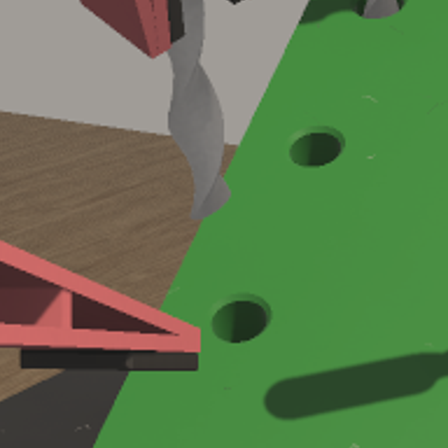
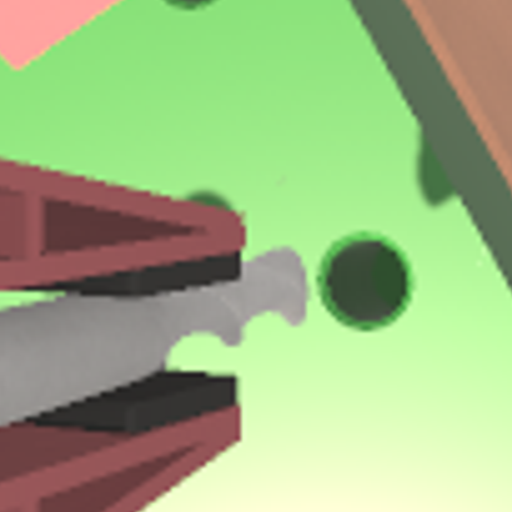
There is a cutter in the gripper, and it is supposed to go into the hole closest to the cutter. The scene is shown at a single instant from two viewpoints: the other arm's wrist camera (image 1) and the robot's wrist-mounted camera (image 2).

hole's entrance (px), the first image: [238, 317]
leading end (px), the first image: [210, 204]
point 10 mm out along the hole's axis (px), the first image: [226, 263]
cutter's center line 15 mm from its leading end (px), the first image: [191, 102]
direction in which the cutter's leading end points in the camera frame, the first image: [0.20, 0.64, 0.74]
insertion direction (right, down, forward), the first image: [0.23, 0.62, 0.75]
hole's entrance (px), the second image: [365, 281]
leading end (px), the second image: [290, 286]
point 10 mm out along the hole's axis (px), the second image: [333, 286]
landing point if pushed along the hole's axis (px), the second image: [360, 275]
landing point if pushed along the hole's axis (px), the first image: [237, 321]
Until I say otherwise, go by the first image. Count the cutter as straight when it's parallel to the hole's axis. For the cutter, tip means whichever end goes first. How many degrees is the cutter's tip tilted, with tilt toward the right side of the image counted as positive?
-1.7°
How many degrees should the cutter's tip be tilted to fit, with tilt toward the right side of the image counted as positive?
1.7°
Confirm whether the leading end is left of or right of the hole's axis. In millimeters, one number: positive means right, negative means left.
-0.2
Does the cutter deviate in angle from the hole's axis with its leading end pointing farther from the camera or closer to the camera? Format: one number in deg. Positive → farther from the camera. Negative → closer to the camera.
-1.1
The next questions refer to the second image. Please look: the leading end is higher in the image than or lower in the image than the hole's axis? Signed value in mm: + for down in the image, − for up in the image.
-0.6
